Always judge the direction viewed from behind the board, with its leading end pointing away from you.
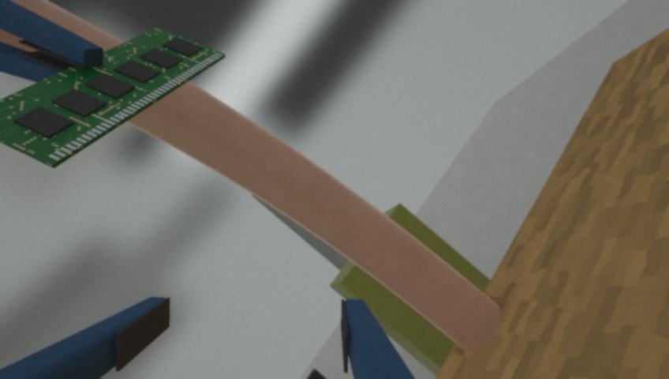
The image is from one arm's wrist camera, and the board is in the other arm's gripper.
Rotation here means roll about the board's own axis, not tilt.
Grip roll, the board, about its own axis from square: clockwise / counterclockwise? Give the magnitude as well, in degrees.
clockwise, 16°
